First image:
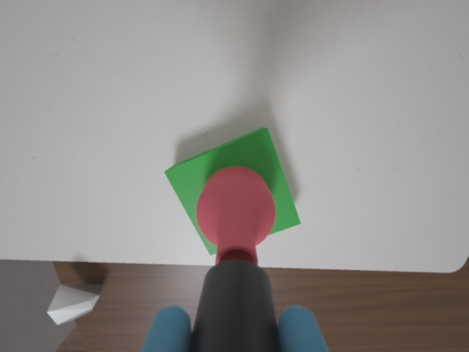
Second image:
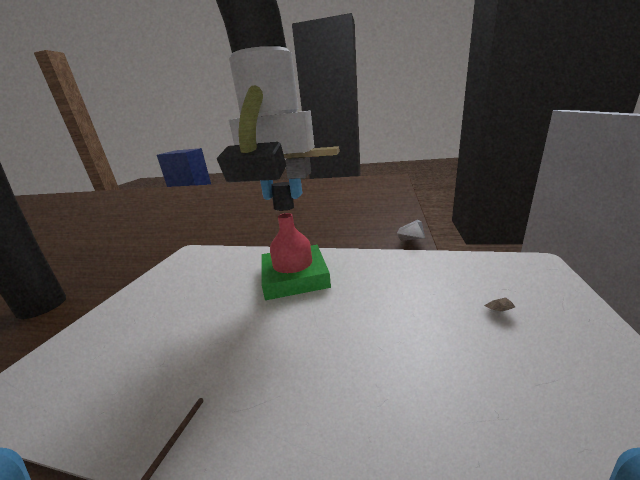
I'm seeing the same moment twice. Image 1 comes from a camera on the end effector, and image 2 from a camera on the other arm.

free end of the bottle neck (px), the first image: (236, 263)
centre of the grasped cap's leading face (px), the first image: (237, 284)
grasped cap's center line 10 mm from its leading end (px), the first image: (235, 316)
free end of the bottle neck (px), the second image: (285, 215)
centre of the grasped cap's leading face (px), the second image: (283, 208)
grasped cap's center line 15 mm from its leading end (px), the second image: (282, 194)
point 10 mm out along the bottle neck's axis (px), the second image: (283, 207)
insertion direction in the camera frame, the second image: [0.10, 0.90, 0.42]
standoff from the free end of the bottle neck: 8.9 mm
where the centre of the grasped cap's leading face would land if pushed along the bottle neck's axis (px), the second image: (285, 215)
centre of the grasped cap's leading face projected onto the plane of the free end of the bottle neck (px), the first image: (236, 264)
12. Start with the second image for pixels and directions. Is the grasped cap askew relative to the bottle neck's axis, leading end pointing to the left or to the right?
left
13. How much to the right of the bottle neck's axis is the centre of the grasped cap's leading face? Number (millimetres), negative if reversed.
0.1
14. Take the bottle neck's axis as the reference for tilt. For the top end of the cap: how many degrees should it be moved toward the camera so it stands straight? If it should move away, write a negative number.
+3°
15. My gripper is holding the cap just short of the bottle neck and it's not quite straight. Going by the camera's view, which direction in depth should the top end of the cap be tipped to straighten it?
Toward the camera
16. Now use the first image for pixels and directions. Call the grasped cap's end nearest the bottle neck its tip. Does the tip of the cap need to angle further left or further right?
Further left
